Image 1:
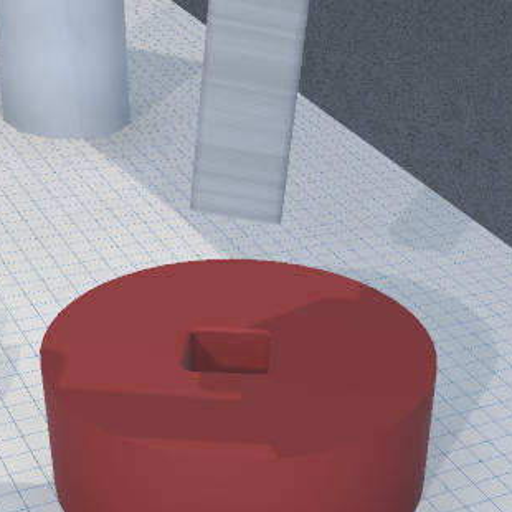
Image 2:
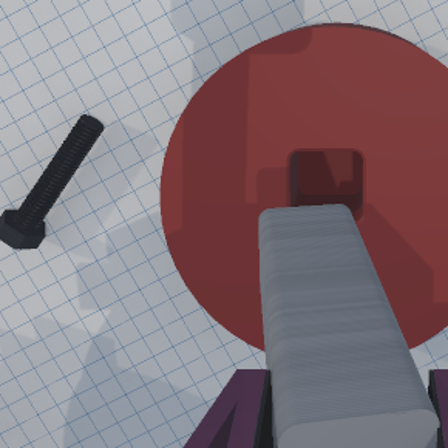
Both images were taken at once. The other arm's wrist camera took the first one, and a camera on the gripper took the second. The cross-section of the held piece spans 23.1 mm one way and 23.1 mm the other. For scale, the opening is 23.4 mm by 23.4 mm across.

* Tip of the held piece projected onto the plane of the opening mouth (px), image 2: (316, 196)
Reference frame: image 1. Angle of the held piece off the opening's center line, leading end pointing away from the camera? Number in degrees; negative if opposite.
-10
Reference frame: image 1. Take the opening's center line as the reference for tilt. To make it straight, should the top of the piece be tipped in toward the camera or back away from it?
It should be tipped 10 degrees in toward the camera.
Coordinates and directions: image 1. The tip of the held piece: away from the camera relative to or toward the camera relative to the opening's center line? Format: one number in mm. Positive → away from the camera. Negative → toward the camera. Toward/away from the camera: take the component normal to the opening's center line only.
-3.5
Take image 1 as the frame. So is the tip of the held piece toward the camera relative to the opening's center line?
Yes
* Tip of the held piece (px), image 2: (305, 249)
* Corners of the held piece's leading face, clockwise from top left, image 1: (196, 190), (282, 204), (281, 225), (188, 211)
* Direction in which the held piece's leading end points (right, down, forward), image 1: [-0.19, 0.89, 0.41]
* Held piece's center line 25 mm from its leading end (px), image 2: (317, 302)
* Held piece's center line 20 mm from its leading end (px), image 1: (246, 130)
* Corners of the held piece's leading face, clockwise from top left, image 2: (258, 209), (350, 203), (350, 287), (260, 294)
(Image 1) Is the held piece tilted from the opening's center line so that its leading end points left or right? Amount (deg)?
Left, 6°
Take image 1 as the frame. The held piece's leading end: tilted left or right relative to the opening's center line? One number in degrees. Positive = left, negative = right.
6
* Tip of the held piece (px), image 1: (237, 207)
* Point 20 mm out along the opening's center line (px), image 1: (227, 287)
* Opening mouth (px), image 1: (228, 349)
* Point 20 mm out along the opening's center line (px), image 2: (323, 207)
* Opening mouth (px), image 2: (326, 187)
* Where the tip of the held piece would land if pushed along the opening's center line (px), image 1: (237, 355)
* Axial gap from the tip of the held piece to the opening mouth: 45.2 mm
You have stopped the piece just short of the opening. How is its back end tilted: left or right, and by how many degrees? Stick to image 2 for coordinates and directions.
Right, 11°
